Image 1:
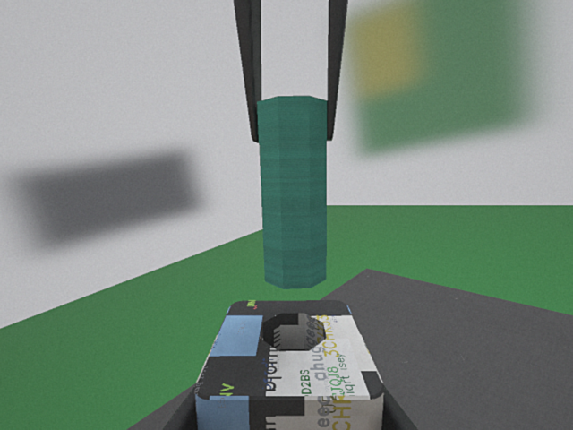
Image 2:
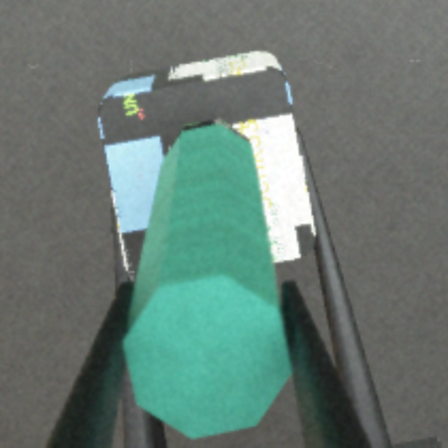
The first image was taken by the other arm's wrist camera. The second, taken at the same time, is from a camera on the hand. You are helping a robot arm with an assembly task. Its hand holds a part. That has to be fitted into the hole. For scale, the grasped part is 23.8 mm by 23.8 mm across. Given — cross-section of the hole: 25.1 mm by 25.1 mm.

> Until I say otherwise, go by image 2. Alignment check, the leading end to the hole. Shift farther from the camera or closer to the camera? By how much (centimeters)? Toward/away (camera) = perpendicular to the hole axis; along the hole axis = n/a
0.57 cm farther
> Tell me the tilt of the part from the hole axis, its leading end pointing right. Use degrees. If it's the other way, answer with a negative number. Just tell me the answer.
+0.7
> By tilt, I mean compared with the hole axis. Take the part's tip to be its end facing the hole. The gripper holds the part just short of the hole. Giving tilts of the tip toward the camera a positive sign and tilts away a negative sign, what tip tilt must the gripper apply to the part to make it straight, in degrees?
-1.8°
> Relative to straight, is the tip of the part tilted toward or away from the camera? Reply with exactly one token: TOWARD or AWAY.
TOWARD
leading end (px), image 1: (295, 275)
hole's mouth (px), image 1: (293, 329)
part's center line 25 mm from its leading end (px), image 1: (293, 214)
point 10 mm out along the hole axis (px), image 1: (293, 306)
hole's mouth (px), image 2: (210, 164)
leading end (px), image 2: (210, 172)
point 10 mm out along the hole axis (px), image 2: (210, 178)
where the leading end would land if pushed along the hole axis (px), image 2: (210, 144)
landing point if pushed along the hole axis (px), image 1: (295, 321)
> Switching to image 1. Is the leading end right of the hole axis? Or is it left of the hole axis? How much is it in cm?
0.08 cm right
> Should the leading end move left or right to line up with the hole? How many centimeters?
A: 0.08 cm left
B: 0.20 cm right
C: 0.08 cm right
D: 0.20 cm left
A
